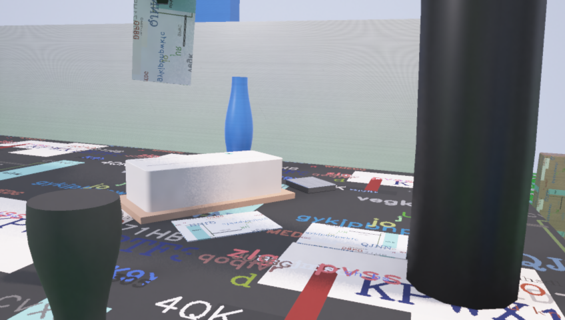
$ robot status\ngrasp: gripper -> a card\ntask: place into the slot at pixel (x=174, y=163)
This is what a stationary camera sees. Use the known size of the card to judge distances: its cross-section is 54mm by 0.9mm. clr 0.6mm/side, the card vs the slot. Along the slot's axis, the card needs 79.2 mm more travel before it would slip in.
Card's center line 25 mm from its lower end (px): [162, 55]
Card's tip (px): [161, 82]

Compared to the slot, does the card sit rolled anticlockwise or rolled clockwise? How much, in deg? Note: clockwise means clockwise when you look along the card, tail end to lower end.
25 degrees clockwise

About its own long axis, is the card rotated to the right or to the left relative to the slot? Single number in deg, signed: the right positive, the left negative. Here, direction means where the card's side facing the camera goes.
-25

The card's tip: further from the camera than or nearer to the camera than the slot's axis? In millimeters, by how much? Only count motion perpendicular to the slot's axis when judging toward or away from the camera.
Hard to tell from this view: probably between 20.0 mm nearer and 3.0 mm further. I'd look again from closer, or from another side.
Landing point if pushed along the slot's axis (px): [162, 164]
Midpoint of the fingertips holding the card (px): [162, 4]

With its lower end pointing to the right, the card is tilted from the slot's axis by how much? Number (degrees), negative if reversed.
-3

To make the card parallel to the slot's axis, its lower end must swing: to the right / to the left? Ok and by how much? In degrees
3 degrees right

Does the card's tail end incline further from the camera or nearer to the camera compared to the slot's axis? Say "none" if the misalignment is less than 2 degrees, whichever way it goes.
Nearer

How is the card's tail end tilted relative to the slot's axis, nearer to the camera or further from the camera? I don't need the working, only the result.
Nearer
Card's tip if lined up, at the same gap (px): [173, 83]
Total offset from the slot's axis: 11.7 mm
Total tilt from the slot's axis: 9 degrees
